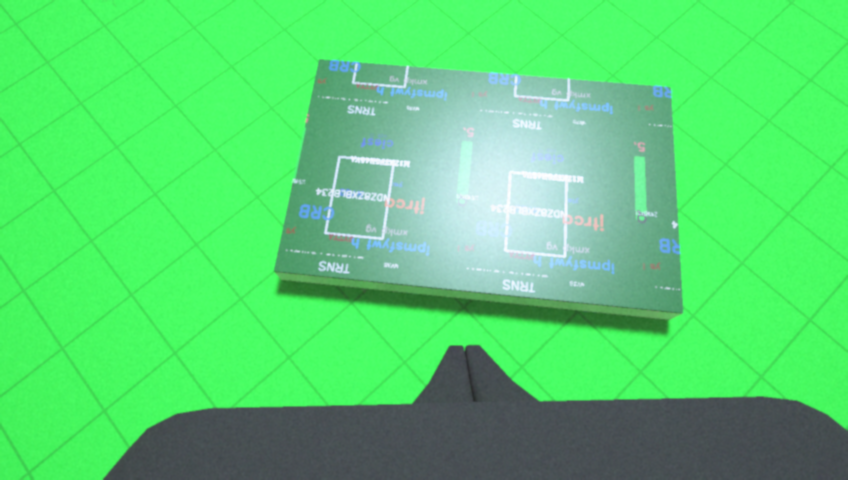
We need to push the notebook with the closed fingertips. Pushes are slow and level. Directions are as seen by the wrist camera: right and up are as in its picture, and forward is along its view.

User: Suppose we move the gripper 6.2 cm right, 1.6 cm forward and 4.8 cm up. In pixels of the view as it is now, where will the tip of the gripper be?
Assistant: (639, 220)

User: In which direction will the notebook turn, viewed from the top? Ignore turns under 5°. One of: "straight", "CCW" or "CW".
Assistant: CCW

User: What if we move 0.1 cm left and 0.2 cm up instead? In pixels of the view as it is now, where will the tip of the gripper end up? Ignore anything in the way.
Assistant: (460, 360)
